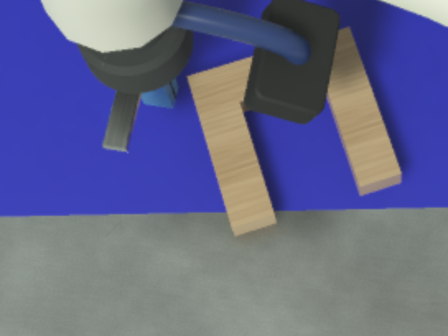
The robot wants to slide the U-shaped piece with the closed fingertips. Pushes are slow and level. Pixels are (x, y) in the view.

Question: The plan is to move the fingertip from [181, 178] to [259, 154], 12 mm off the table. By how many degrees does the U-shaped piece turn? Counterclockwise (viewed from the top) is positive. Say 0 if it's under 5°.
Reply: 11
